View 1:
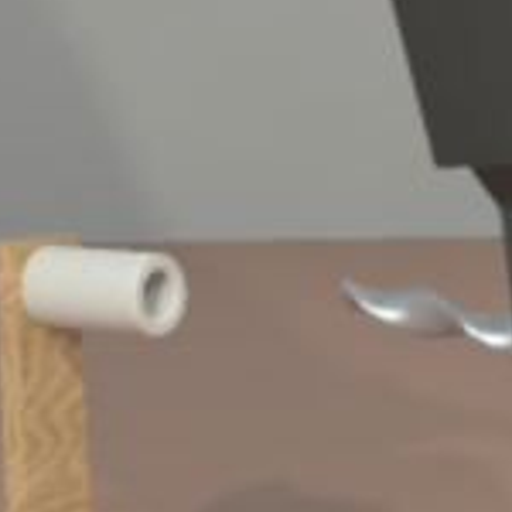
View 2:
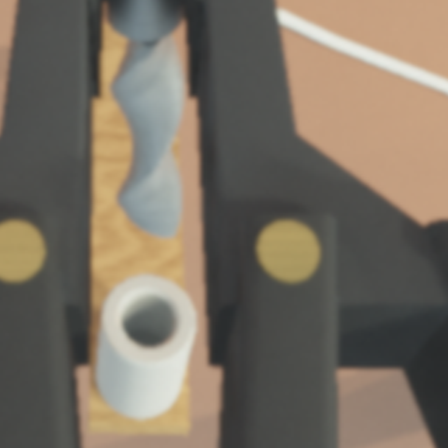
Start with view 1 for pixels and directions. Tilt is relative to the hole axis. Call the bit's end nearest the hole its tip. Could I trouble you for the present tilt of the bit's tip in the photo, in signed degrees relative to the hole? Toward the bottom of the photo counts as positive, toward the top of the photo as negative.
-7°
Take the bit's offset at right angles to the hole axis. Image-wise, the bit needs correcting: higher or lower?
Lower
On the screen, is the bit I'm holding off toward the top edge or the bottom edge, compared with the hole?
top
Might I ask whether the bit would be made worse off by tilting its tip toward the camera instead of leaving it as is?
Yes
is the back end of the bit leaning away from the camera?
yes
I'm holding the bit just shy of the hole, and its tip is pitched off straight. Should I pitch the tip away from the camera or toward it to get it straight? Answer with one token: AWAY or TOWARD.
AWAY
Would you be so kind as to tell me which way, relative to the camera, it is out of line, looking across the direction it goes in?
Away from the camera
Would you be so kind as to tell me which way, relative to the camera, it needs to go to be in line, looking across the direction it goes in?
Toward the camera
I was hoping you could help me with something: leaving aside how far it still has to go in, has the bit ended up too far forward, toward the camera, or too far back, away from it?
back
